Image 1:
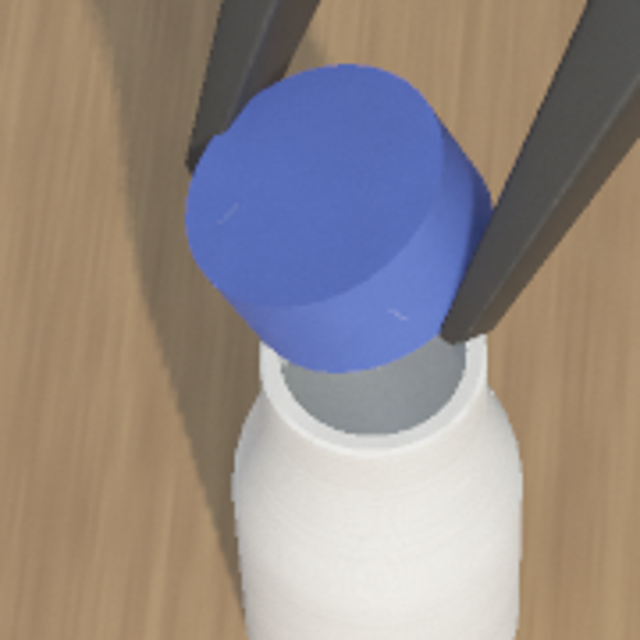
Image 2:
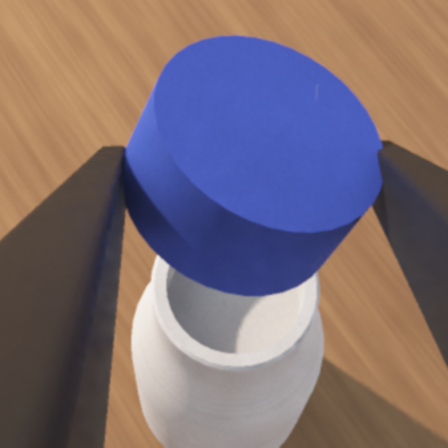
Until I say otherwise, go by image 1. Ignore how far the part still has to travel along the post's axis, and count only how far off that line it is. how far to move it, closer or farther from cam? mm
farther, 4.6 mm

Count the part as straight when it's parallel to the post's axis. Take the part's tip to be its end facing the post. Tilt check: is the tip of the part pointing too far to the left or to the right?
right

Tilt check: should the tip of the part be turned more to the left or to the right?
left

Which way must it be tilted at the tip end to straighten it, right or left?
left

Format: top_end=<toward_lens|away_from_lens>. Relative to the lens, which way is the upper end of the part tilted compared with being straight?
top_end=away_from_lens

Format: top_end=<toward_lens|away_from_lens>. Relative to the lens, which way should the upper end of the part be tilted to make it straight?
top_end=toward_lens
